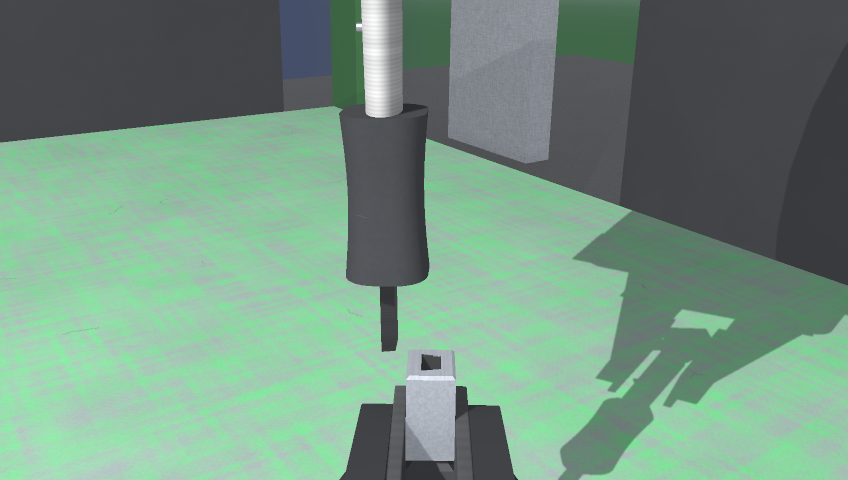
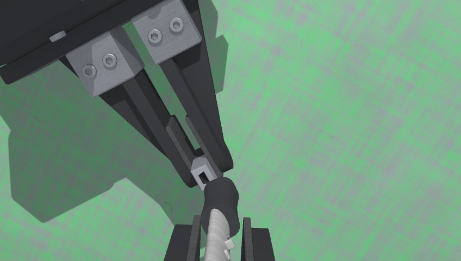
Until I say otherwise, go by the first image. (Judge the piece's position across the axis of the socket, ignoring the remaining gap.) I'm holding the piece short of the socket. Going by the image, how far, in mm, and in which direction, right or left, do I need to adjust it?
5 mm, right
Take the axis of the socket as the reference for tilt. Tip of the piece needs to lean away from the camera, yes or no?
No
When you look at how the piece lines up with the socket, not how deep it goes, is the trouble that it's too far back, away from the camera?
Yes
